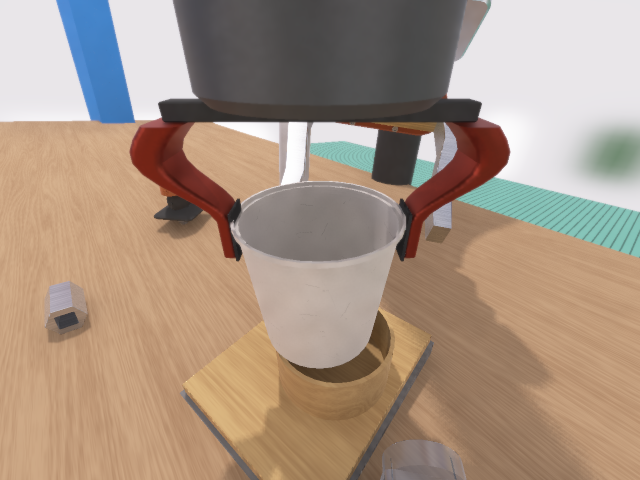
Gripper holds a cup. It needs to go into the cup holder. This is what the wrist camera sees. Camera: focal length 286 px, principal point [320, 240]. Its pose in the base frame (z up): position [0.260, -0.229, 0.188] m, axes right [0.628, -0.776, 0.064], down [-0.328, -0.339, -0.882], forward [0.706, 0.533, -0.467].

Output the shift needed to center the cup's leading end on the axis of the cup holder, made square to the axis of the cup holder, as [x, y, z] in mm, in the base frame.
[0.9, -8.7, 0.1]

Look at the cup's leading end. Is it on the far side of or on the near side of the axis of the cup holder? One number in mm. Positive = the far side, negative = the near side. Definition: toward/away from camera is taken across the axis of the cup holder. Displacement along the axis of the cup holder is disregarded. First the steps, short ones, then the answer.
Leading end at [319, 321], cup holder at [334, 329]
Gap along the axis ≈ 0.8 mm
Pushed straight in, it lands at [319, 322]
Its miss has a component of 7.1 px to the far side
Scale that way ≈ 1.55 px/mm
Offset = 7.1 / 1.55 = 4.6 mm
So: 4.6

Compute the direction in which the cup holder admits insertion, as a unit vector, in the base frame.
[0.11, 0.00, -0.99]

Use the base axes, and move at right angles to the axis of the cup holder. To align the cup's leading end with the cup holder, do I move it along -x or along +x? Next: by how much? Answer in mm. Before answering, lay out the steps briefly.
Move right ≈ 7.5 mm, along [0.60, -0.80, 0.06]
Move to the far side ≈ -4.6 mm, along [0.79, 0.61, 0.08]
x: 7.5 × 0.6 + -4.6 × 0.79 = 0.9 mm
So: +x, 0.9 mm

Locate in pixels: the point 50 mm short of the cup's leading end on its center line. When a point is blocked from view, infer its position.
[318, 239]

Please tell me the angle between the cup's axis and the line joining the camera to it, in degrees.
42°

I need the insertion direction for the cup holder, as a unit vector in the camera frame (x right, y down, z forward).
[0.00, 0.84, 0.54]

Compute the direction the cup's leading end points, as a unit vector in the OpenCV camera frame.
[0.01, 0.84, 0.54]

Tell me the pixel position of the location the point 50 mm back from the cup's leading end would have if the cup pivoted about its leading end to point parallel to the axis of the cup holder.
[319, 239]
